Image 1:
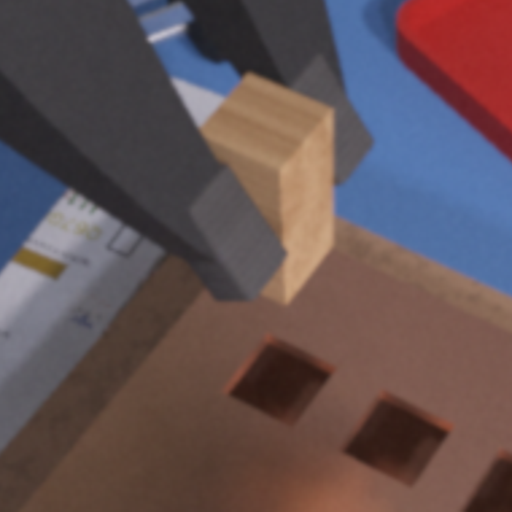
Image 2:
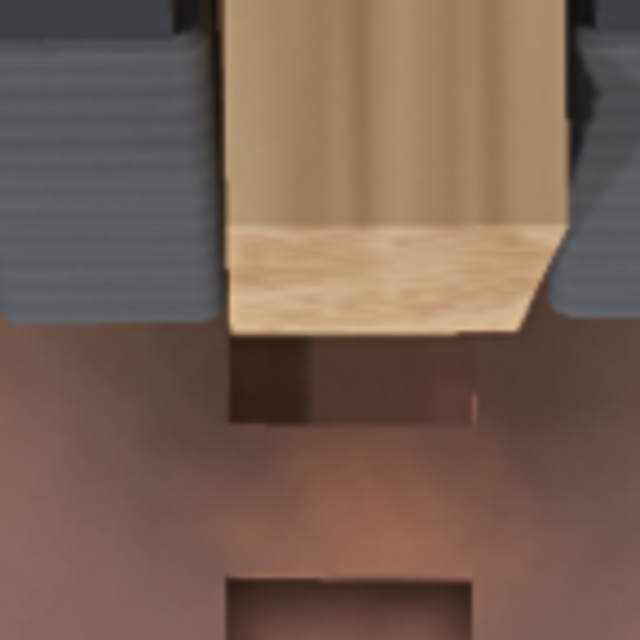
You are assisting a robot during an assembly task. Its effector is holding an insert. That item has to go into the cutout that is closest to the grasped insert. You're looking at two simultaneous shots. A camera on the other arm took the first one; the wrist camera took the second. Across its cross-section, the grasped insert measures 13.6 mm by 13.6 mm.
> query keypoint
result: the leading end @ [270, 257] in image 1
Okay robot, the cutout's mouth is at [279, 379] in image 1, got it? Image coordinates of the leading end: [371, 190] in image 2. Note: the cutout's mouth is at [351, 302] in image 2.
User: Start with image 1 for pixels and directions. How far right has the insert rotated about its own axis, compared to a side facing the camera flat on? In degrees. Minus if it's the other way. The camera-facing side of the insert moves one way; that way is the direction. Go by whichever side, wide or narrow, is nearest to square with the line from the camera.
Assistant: -34
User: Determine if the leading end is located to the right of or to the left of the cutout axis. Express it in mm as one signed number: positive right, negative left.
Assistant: 0
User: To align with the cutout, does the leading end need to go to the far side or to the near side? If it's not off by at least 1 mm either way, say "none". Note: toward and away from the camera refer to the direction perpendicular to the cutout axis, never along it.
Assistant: Near side
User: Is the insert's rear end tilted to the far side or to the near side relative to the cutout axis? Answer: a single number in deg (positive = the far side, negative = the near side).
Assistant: 1
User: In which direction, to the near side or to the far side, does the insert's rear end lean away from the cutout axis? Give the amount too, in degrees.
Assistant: Far side, 1°
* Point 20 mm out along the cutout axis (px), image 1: [273, 305]
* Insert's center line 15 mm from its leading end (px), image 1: [267, 189]
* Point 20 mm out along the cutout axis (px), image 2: [349, 240]
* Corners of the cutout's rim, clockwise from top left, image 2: [229, 178], [476, 180], [474, 426], [227, 424]
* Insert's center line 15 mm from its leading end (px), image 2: [382, 126]
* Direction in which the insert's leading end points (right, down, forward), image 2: [-0.04, 0.01, 1.00]
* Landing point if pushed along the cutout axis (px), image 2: [372, 292]
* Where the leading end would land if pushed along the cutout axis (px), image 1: [280, 373]
